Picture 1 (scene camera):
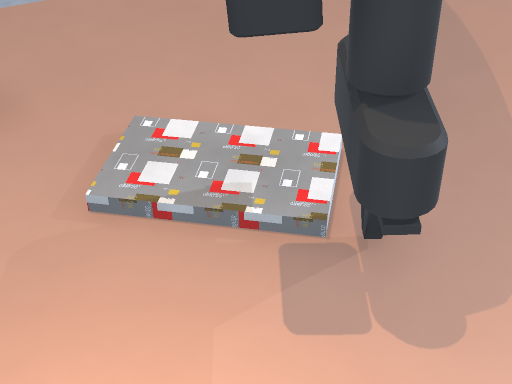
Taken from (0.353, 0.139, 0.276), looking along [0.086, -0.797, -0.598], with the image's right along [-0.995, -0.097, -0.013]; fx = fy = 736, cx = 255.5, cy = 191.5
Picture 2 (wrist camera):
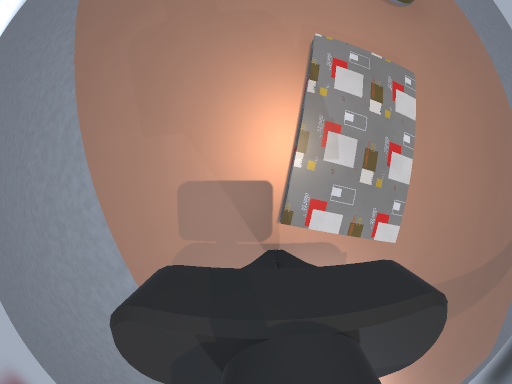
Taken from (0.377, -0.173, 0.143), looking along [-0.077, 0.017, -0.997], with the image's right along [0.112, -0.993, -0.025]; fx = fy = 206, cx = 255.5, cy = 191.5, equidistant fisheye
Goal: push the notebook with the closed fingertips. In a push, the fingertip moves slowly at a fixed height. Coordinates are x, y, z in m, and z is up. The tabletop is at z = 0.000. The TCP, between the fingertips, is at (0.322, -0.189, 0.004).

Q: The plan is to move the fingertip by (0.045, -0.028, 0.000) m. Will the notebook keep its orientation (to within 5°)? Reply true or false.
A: true

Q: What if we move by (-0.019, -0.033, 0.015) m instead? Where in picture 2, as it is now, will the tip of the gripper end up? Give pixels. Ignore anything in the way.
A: (318, 291)

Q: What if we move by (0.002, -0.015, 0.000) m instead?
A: (296, 255)
